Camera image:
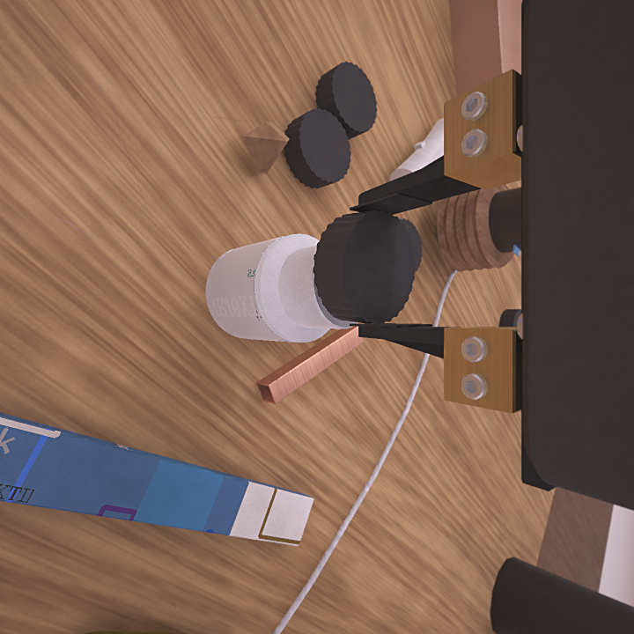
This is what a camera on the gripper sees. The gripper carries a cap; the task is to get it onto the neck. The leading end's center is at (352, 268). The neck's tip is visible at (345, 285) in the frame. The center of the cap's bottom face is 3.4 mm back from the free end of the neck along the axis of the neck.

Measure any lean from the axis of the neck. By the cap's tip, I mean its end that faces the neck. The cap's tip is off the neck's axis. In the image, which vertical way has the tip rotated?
Up

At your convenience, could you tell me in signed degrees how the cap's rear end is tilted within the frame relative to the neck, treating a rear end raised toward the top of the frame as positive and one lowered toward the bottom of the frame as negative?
-5°

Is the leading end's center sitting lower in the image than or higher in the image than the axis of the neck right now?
Higher

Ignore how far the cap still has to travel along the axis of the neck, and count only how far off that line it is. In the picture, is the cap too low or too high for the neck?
It's too high in the picture.

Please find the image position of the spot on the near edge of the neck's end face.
(314, 288)

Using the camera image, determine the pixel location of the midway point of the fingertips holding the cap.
(366, 268)

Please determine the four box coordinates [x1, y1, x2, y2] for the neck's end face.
[314, 242, 372, 327]

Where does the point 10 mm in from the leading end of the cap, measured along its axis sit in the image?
(376, 268)

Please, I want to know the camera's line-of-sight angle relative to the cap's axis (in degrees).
47

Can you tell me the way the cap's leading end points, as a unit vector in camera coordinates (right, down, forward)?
[-0.67, -0.09, 0.74]

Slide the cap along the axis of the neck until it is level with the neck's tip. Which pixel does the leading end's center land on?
(345, 269)
